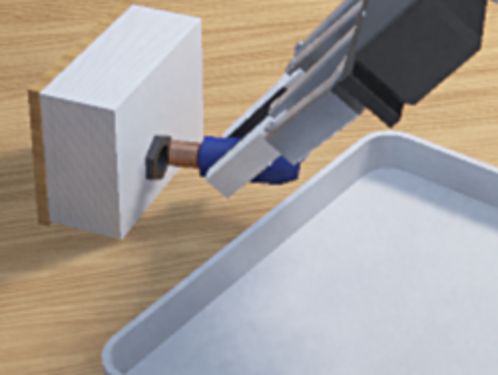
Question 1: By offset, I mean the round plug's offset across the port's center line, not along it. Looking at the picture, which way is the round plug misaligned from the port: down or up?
Up
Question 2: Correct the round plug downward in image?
Yes
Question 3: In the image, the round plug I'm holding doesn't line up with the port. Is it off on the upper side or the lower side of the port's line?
upper
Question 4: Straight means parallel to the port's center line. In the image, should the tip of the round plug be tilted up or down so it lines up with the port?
up
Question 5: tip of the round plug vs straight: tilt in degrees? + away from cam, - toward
-9°
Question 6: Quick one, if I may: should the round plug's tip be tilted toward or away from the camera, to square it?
Away
